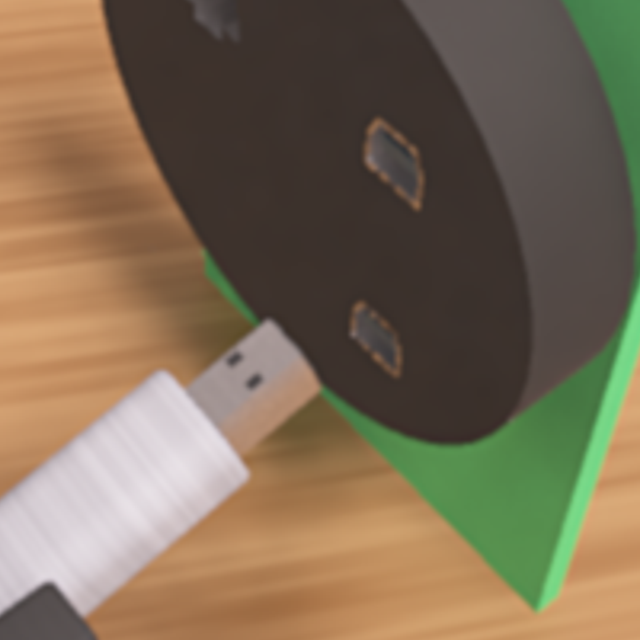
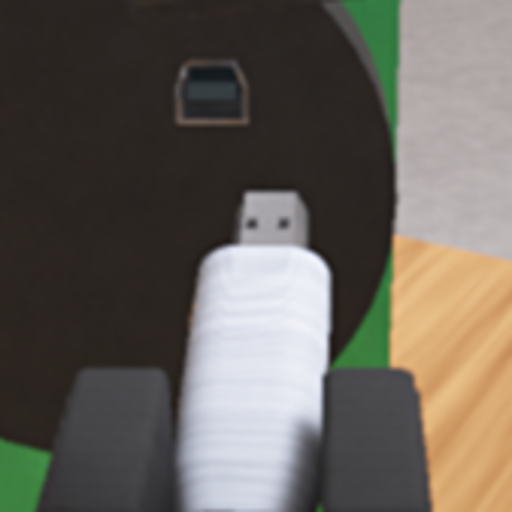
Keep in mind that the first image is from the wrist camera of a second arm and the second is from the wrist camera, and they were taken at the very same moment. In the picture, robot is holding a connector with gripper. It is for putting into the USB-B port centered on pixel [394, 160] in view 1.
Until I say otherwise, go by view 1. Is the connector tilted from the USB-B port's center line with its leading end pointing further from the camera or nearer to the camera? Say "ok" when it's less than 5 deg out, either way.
nearer

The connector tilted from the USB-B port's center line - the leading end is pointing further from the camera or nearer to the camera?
nearer

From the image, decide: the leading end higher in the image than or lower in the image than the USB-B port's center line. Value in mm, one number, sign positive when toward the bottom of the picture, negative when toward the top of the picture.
11.5

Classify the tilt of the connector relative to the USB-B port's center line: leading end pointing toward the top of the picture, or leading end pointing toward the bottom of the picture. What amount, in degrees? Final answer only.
up, 7 deg

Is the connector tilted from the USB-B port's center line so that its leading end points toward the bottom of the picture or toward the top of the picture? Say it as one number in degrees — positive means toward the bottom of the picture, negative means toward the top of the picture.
-7
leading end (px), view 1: [293, 349]
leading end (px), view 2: [272, 215]
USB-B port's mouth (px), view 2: [211, 92]
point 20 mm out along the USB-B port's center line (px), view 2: [196, 144]
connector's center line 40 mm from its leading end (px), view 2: [245, 494]
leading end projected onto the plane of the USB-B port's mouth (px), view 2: [278, 151]
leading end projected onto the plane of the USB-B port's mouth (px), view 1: [439, 253]

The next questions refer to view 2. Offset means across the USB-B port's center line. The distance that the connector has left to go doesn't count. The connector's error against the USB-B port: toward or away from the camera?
Away
